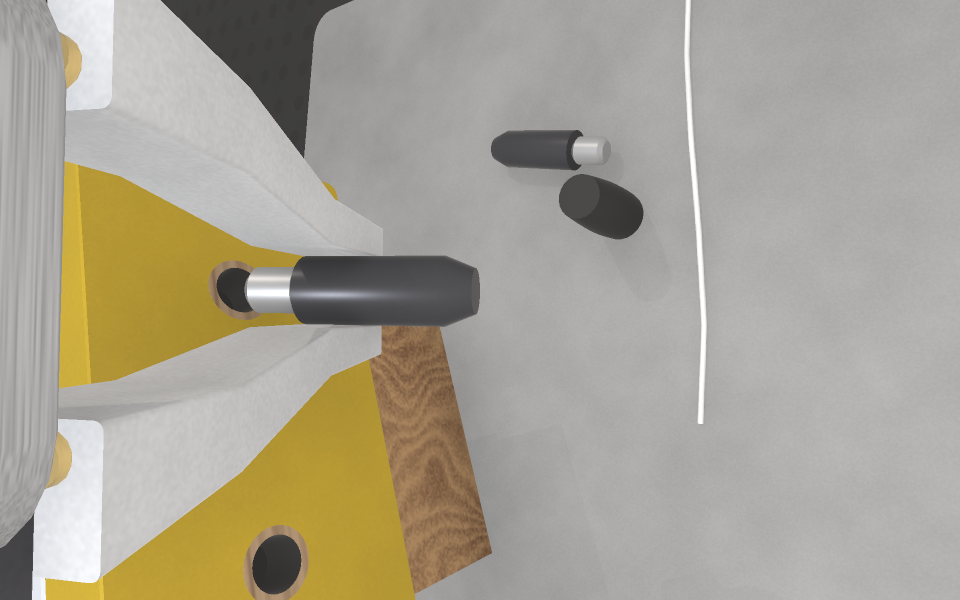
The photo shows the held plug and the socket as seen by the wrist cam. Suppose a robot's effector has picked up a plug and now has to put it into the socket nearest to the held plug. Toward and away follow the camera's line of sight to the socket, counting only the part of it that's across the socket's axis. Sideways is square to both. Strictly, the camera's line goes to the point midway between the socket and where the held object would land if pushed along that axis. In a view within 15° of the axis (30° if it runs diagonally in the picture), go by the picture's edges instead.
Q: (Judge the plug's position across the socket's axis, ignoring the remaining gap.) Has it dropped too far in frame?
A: Yes

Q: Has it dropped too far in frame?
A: Yes

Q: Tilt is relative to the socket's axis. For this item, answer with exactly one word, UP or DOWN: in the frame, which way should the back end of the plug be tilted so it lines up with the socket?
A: UP

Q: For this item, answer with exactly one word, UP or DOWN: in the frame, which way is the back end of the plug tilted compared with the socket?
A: DOWN

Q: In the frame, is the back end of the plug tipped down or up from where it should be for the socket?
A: down

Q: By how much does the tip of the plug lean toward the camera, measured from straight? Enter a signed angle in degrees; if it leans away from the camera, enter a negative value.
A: 14°
